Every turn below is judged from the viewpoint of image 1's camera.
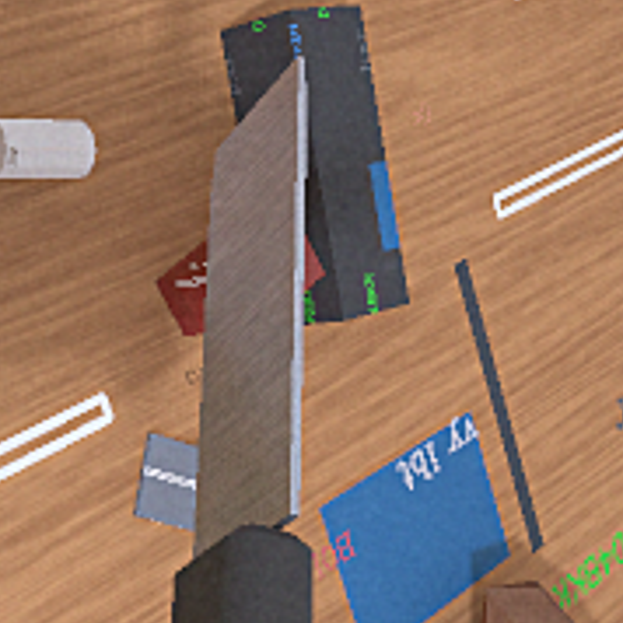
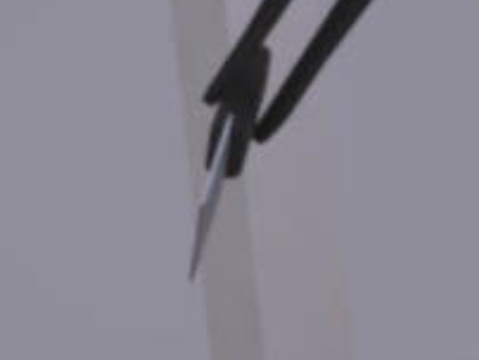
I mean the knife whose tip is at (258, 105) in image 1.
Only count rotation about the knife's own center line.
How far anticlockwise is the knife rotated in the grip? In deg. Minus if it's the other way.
-30.3
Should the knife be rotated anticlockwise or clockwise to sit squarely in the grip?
anticlockwise
